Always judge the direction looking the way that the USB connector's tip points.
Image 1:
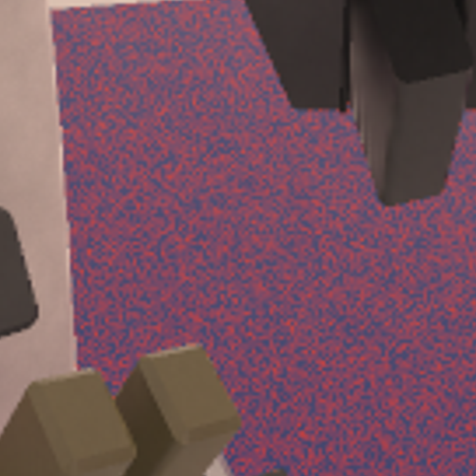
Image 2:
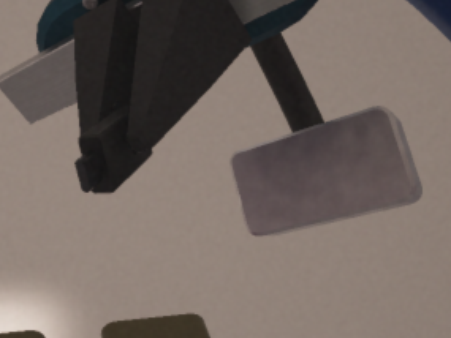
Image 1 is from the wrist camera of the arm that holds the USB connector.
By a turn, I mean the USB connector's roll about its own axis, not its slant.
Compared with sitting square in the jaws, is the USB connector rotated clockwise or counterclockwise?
counterclockwise
